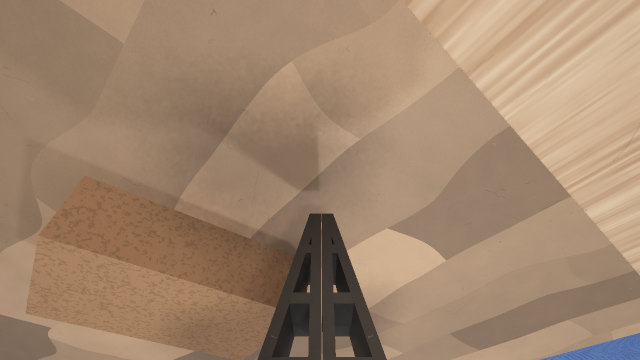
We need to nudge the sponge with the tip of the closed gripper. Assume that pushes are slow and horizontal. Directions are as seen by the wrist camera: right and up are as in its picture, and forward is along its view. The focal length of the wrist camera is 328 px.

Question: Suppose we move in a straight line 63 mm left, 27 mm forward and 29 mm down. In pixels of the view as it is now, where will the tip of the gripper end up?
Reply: [185, 282]

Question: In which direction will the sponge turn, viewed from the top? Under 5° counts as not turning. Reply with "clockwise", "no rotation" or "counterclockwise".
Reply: no rotation

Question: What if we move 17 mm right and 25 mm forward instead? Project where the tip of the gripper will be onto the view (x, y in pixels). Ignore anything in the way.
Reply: [359, 220]
